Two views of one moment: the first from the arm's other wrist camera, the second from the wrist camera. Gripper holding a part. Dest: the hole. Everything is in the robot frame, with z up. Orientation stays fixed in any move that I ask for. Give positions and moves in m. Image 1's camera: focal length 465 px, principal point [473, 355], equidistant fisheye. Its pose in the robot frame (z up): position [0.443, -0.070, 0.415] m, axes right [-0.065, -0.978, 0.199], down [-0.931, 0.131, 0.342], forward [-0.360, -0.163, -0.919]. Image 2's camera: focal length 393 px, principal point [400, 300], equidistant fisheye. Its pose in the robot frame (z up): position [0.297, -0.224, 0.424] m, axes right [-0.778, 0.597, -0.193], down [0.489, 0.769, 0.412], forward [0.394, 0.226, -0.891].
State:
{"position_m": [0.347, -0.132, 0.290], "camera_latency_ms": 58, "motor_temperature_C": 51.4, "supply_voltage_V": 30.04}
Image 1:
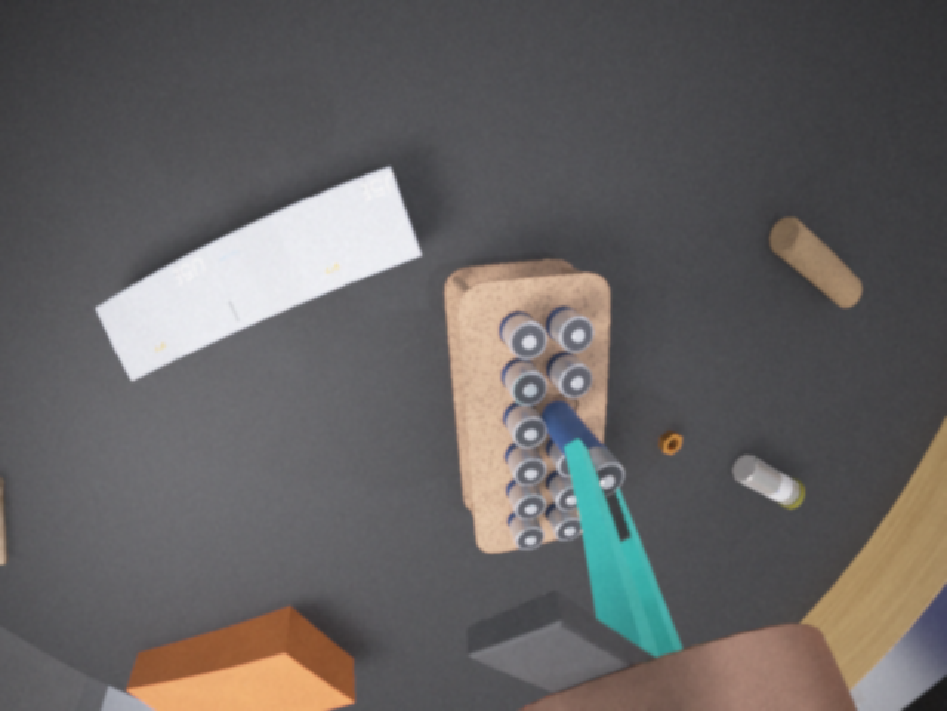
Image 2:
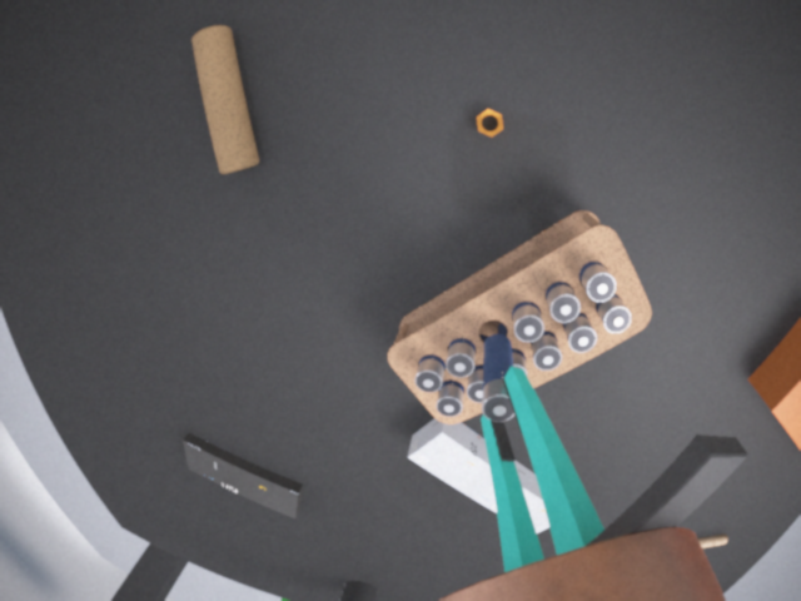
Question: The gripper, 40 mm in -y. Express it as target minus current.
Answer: [0.000, -0.040, 0.000]
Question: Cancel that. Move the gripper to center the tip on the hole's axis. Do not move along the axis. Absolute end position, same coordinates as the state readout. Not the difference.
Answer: [0.346, -0.137, 0.290]
